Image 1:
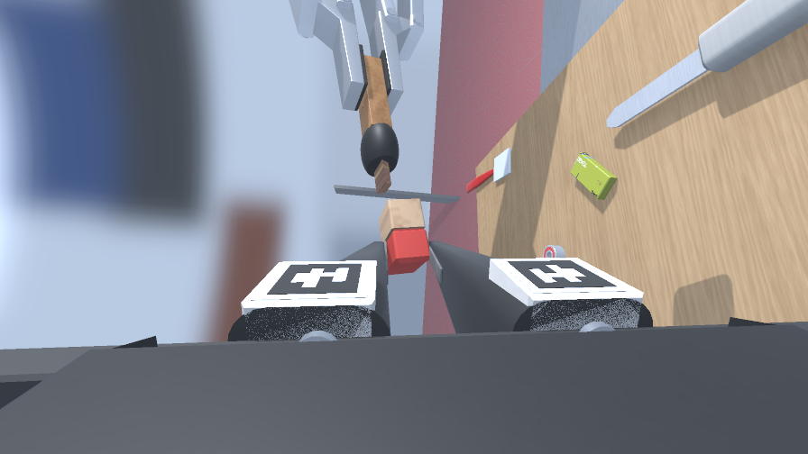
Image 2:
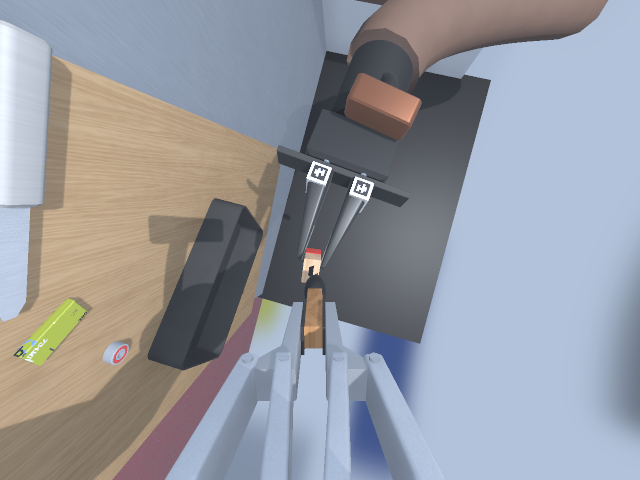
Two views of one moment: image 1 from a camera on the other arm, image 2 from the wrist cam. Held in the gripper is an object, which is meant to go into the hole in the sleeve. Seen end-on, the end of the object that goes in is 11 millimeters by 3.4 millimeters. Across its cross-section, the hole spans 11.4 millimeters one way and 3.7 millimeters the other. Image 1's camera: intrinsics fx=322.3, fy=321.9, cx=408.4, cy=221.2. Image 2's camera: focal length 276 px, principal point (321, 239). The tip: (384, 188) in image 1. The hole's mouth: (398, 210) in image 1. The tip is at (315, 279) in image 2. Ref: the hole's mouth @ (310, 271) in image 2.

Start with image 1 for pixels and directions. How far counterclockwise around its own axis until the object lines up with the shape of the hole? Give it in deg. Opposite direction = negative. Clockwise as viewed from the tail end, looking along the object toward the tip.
-8
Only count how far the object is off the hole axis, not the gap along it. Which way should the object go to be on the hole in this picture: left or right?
right
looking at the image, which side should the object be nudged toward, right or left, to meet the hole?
right
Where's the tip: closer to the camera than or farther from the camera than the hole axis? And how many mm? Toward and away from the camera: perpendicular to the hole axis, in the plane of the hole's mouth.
0.5 mm closer
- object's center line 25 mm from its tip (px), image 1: (377, 137)
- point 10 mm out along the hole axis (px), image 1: (394, 188)
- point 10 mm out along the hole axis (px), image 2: (310, 277)
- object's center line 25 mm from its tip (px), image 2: (315, 296)
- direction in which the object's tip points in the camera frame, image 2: [0.00, -0.33, 0.94]
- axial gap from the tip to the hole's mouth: 10.3 mm
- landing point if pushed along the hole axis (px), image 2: (316, 272)
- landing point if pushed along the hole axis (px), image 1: (388, 211)
